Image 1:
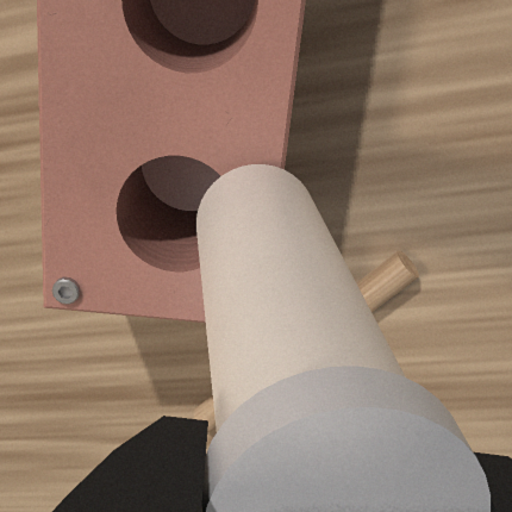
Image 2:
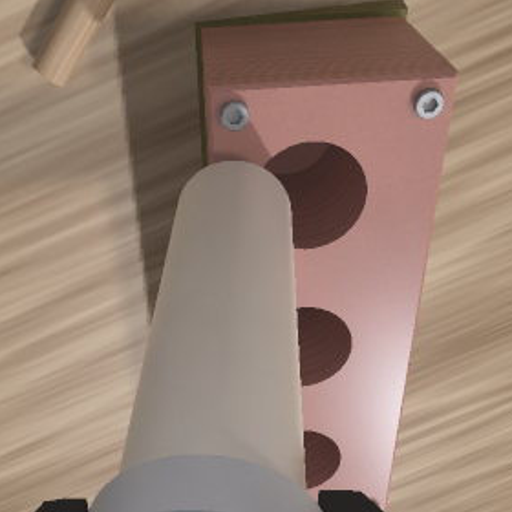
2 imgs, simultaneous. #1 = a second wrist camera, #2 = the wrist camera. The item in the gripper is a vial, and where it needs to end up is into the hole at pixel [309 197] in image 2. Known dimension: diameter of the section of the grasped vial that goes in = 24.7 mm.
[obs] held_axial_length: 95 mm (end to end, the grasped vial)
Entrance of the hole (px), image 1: x=176, y=215
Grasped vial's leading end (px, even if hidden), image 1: x=255, y=222
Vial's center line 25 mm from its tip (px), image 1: x=269, y=268
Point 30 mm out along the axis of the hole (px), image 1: x=161, y=270
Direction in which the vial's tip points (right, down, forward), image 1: [-0.07, -0.48, 0.87]
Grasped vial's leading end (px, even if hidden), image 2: x=234, y=213
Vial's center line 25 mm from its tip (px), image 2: x=229, y=273
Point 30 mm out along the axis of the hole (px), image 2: x=331, y=268
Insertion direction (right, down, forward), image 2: [-0.02, -0.62, 0.78]
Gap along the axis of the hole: 2.7 mm
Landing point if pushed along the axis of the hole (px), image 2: x=233, y=207
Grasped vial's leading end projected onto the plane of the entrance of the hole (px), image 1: x=255, y=217
